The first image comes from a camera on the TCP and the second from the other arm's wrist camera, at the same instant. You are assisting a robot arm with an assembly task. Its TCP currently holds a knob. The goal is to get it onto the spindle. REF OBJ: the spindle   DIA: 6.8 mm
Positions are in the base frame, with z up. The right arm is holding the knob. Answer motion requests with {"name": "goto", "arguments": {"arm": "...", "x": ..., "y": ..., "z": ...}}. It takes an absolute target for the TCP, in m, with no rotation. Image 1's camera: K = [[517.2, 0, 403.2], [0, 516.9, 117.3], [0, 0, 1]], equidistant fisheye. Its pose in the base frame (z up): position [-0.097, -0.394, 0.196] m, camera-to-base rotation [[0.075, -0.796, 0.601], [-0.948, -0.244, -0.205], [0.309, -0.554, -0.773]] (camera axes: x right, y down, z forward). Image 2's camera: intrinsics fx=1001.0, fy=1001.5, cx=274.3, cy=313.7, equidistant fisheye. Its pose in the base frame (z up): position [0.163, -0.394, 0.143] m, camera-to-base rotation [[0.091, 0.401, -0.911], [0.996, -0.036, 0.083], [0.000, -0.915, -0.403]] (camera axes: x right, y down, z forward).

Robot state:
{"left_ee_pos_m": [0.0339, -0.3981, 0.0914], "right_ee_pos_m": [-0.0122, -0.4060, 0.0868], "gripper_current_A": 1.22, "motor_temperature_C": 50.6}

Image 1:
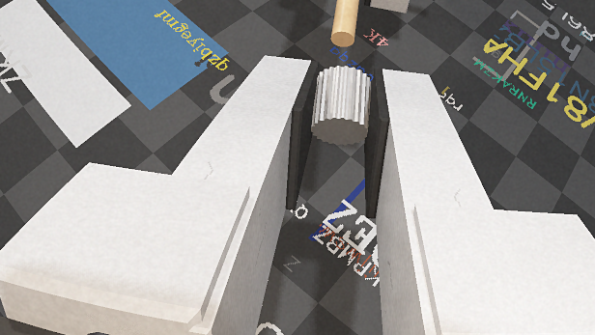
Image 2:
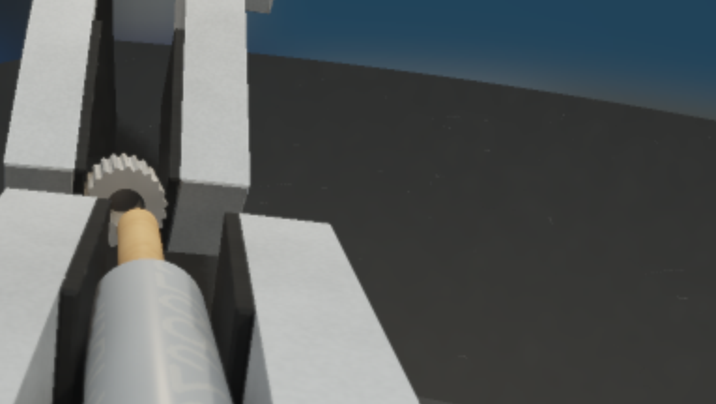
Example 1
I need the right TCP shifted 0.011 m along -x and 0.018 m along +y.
{"name": "goto", "arguments": {"arm": "right", "x": -0.0232, "y": -0.3880, "z": 0.0868}}
